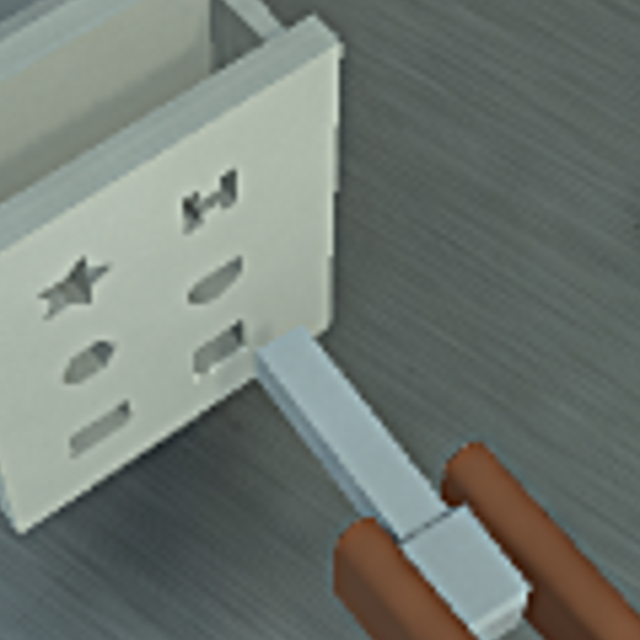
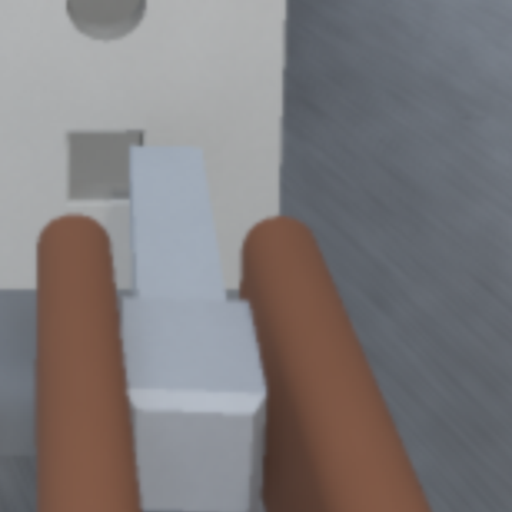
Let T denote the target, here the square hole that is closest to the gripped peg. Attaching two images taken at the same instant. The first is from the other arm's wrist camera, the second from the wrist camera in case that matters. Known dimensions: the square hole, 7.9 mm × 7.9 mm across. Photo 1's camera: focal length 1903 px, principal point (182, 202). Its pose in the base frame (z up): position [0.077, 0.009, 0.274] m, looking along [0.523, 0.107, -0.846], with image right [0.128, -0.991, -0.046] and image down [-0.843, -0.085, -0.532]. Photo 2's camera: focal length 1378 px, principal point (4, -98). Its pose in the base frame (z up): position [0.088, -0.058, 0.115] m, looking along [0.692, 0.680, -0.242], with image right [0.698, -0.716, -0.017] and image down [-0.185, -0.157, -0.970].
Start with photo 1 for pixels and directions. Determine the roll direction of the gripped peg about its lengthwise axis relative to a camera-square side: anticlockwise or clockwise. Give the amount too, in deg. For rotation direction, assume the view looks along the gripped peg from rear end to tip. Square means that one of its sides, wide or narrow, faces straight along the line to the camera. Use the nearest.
Can't tell exactly from this view: somewhere between 37.0° clockwise and 9.0° anticlockwise. A closer look or another angle would help.
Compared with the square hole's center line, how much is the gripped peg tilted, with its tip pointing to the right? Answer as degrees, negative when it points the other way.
2.8
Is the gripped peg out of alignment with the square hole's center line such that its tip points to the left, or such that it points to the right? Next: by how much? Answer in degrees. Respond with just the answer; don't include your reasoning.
right, 2.8°
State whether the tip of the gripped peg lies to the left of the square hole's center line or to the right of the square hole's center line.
right
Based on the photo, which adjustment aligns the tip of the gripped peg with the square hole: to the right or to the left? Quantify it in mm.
left, 6 mm
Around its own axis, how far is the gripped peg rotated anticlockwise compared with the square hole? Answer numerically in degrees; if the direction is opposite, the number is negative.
-1.0
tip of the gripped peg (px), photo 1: (278, 350)
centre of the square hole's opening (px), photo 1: (220, 350)
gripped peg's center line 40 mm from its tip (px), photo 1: (466, 591)
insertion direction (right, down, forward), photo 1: [-0.58, -0.67, 0.45]
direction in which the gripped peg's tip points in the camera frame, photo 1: [-0.54, -0.70, 0.47]
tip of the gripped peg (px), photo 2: (164, 178)
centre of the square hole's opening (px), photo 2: (106, 168)
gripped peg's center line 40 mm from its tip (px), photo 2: (188, 412)
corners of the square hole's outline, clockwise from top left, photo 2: (69, 134), (143, 133), (142, 201), (69, 202)
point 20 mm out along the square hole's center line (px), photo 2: (117, 260)
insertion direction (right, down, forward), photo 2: [0.02, -0.24, 0.97]
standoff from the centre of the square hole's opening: 5 mm
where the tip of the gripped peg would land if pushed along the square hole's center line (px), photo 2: (160, 157)
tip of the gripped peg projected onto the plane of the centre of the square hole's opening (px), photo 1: (255, 323)
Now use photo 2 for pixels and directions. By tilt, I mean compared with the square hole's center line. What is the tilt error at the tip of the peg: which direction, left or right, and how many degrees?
Right, 2.8°
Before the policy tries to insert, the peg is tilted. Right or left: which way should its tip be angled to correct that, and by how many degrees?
Left, 2.8 degrees
